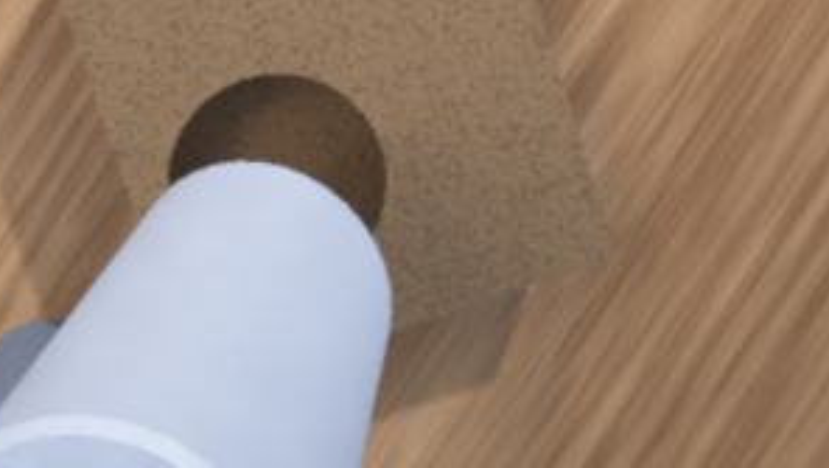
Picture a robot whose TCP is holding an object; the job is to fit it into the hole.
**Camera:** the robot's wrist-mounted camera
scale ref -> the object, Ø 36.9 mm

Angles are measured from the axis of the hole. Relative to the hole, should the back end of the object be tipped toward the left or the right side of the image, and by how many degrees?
Toward the right side, 17 degrees

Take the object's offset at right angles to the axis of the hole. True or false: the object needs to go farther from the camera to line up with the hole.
True

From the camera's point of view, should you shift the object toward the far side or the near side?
The far side

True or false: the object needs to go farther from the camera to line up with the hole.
True

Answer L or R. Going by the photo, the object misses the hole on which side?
L

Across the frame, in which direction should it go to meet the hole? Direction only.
right

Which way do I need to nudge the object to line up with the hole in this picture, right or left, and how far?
Right, 7.7 mm
